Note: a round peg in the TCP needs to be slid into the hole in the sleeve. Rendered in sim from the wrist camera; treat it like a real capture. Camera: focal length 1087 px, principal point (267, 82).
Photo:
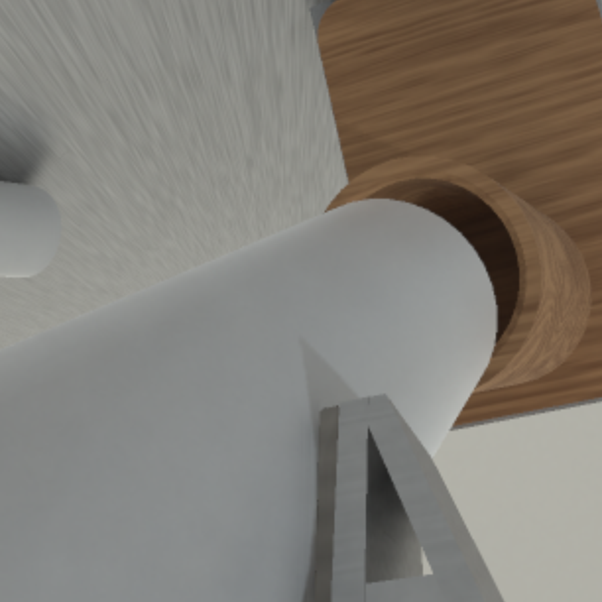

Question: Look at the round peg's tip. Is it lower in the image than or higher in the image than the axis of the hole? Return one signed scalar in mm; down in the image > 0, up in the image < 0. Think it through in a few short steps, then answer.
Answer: Leading end at (383, 311), hole at (418, 275)
Gap along the axis ≈ 23.2 mm
Pushed straight in, it lands at (427, 315)
Its miss has a component of 40.1 px down in the image
Scale that way ≈ 6.64 px/mm
Offset = 40.1 / 6.64 = 6.0 mm
So: 6.0
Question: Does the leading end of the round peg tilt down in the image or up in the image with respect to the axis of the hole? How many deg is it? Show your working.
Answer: Leading end at (383, 311)
50 mm back along its center line: (248, 427)
If it were straight, that would be at (226, 297)
The difference has a component of 129.5 px down in the image
At about 11.32 px/mm, that's 129.5 / 11.32 = 11.4 mm
Its back end leans asin(11.4 / 50) = 13° that way, so its leading end points up in the image
So: 13 degrees up
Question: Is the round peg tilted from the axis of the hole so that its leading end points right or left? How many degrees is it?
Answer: 2 degrees left
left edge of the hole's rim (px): (326, 277)
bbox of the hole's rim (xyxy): [326, 178, 517, 376]
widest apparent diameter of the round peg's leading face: 231 px
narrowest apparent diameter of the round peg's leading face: 212 px
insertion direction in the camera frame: [0.38, 0.21, 0.90]
